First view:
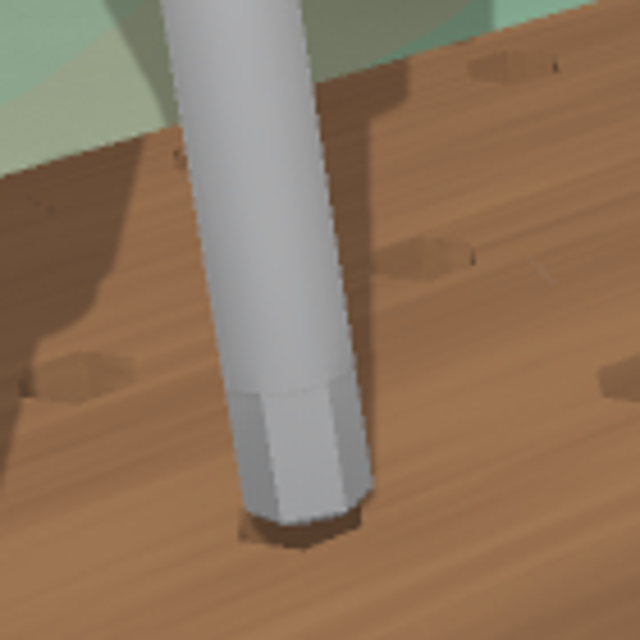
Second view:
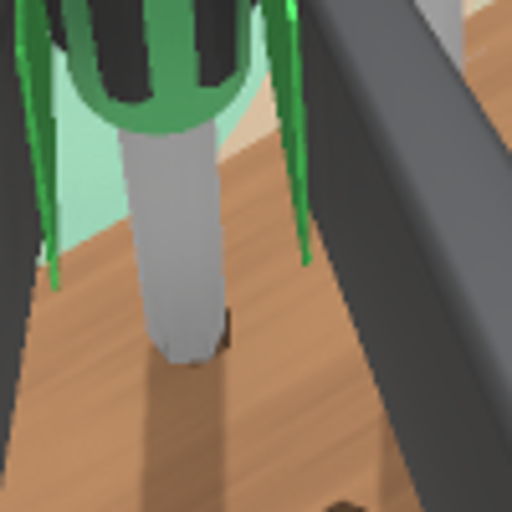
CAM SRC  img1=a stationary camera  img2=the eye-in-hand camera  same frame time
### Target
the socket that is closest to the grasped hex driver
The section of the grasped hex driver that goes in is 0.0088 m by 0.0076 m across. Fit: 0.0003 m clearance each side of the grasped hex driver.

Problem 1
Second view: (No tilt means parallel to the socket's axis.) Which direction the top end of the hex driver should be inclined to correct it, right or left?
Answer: It should be inclined to the left.
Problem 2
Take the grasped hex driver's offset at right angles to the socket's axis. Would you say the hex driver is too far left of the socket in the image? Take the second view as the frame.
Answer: Yes
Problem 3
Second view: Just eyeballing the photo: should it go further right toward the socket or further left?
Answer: It should go further right.
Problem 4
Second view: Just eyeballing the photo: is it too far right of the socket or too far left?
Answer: It's too far left.
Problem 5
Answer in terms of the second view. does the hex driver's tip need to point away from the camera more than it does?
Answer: no
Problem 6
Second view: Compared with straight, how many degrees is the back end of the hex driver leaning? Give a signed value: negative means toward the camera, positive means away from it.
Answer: -8.0°
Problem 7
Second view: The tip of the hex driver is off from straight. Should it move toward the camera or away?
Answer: toward
